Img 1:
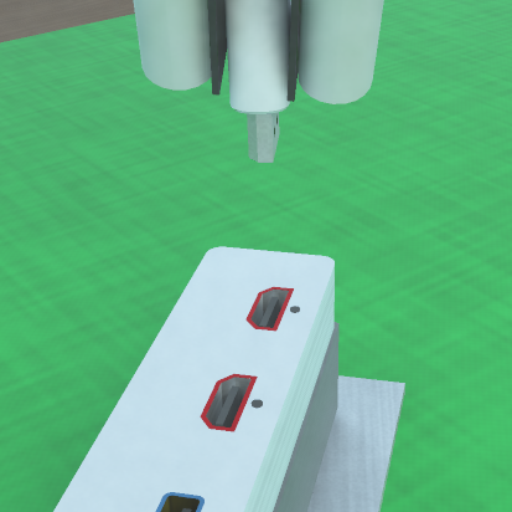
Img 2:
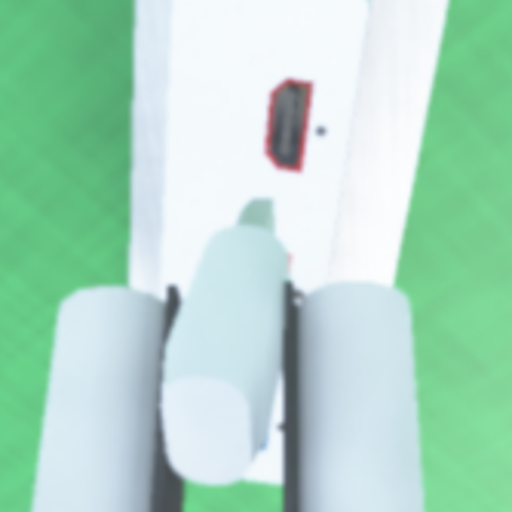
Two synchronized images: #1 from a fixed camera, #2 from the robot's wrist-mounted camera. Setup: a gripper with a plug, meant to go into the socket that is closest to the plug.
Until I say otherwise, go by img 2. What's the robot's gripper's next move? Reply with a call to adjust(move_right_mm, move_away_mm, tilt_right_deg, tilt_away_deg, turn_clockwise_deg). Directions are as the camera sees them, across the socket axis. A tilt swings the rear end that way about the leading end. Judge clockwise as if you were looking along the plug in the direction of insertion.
adjust(0.0, -0.1, 1, 2, 8)
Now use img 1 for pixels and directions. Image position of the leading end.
[264, 148]
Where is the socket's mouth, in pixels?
[268, 307]
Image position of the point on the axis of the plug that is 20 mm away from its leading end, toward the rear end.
[259, 35]
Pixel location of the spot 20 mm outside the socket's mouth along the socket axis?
[266, 216]
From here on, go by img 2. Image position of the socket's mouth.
[287, 125]
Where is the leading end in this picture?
[259, 244]
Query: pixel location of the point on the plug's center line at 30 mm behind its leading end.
[216, 398]
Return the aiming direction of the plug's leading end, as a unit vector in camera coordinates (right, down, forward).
[0.07, -0.50, 0.86]
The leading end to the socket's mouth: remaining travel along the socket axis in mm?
33.5 mm
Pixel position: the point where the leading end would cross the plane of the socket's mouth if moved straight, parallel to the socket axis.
[287, 126]
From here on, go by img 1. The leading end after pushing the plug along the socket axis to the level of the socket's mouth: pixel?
[268, 307]
